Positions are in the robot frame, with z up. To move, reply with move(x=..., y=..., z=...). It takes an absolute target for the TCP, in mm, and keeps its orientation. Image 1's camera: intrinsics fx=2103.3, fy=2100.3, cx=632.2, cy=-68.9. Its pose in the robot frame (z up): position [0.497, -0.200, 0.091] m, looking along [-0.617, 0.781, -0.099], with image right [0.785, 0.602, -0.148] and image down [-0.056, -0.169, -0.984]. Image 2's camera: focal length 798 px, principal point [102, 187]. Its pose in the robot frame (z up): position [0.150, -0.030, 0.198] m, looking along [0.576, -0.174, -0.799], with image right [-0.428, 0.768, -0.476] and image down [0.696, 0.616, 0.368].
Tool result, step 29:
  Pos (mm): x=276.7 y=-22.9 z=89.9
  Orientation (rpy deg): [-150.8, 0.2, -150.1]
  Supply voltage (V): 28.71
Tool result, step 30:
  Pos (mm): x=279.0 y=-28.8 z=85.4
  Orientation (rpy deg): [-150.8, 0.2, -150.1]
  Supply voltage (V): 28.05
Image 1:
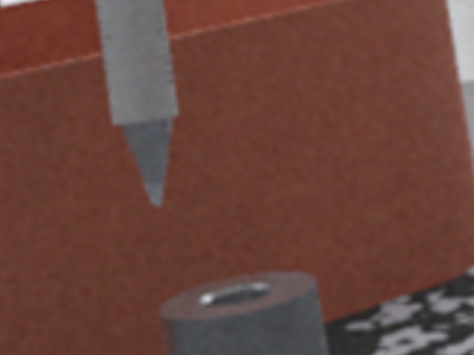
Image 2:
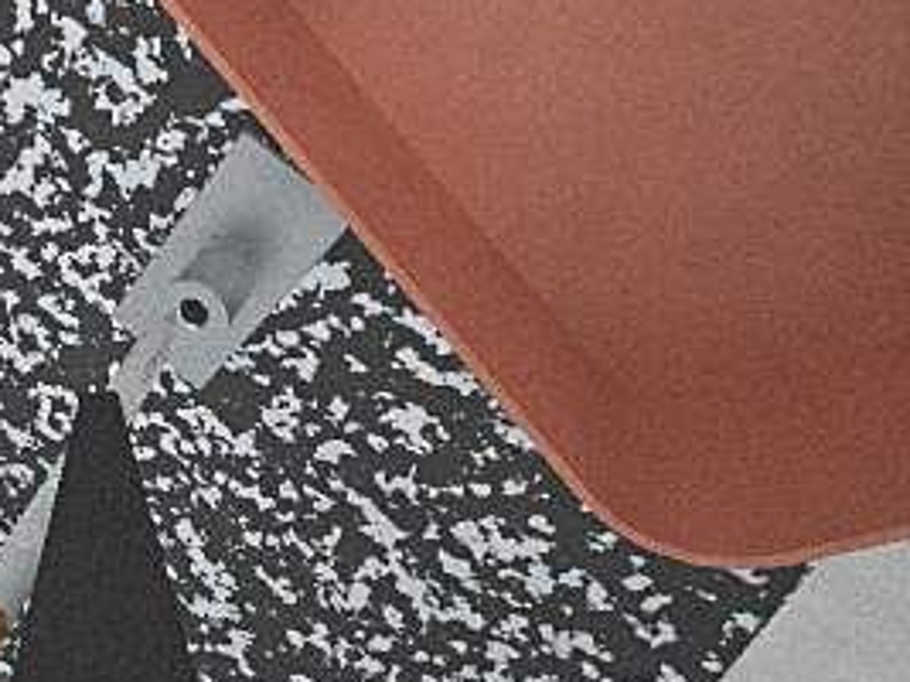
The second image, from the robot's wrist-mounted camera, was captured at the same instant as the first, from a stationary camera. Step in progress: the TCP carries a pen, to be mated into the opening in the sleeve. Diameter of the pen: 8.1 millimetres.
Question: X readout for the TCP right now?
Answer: 279.0 mm
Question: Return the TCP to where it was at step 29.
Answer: move(x=276.7, y=-22.9, z=89.9)
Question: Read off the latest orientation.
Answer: [-150.8, 0.2, -150.1]
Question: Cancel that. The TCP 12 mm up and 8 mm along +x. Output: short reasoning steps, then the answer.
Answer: Now at x=279.0 y=-28.8 z=85.4
Move by x=8.0 y=0.0 z=12.0
x: 279.0 + 8.0 = 287.0
y: -28.8 + 0.0 = -28.8
z: 85.4 + 12.0 = 97.4
Final answer: move(x=287.0, y=-28.8, z=97.4)
